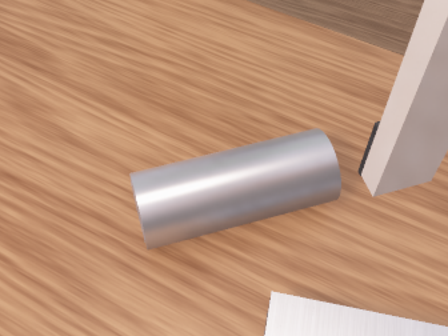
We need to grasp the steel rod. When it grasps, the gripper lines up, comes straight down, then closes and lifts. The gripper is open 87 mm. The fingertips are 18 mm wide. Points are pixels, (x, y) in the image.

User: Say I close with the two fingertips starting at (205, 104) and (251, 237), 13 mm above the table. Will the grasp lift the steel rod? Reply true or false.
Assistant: true
